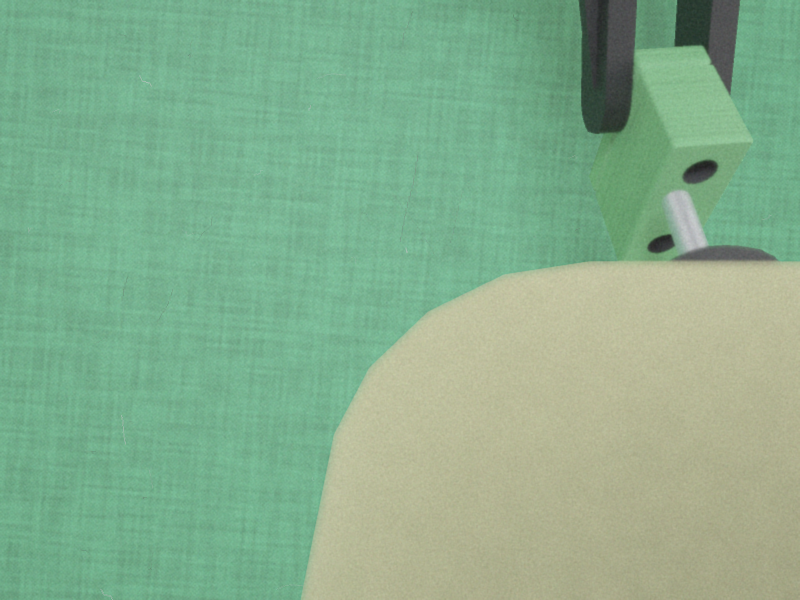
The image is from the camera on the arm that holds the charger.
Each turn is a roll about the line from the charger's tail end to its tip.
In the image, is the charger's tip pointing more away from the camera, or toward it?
Away
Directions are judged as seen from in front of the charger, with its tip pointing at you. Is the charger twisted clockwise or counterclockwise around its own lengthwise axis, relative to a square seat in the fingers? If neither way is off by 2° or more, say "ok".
Counterclockwise
